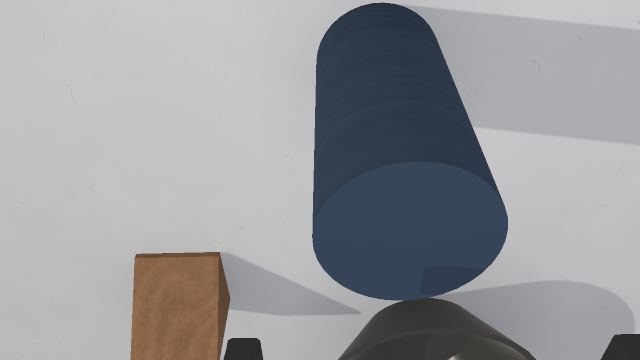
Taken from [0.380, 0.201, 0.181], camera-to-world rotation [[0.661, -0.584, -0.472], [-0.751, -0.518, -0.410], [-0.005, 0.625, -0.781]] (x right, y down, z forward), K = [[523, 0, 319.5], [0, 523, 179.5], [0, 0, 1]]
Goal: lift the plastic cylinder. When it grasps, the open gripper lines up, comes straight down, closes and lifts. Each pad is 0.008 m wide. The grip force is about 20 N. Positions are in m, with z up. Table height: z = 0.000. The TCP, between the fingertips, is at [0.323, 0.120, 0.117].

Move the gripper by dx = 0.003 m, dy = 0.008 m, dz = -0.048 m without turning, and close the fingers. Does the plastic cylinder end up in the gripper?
Yes.
